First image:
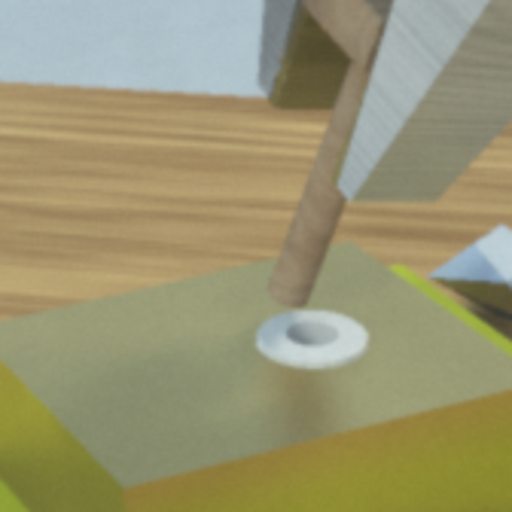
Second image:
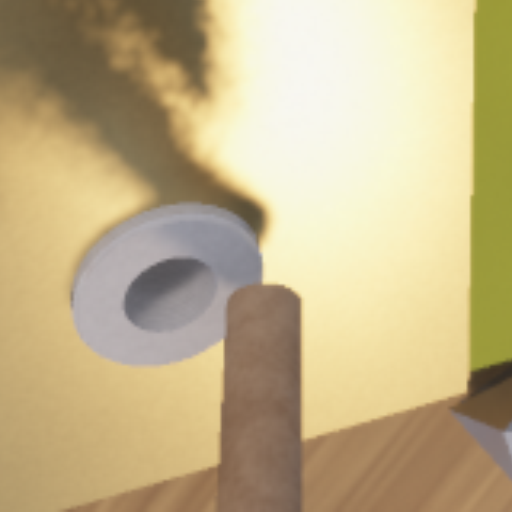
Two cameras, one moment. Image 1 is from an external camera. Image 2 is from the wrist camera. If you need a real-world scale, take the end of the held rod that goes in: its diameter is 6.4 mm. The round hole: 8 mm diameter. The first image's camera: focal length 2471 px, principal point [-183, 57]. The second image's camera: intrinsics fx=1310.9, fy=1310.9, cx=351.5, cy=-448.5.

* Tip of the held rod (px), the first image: [287, 294]
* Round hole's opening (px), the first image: [312, 333]
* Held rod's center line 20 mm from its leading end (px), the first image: [328, 187]
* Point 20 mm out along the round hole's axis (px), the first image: [312, 212]
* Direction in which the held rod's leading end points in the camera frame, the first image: [-0.20, 0.84, 0.50]
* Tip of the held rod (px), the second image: [264, 304]
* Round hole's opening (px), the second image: [170, 295]
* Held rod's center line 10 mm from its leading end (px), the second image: [261, 434]
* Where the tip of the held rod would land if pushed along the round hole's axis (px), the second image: [256, 273]
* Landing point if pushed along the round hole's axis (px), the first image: [287, 313]
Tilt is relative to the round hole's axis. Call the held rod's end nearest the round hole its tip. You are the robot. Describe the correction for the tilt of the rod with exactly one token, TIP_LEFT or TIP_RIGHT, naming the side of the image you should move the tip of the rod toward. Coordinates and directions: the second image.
TIP_LEFT
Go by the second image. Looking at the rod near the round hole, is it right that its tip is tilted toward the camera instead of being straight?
Yes
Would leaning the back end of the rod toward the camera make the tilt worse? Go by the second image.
No
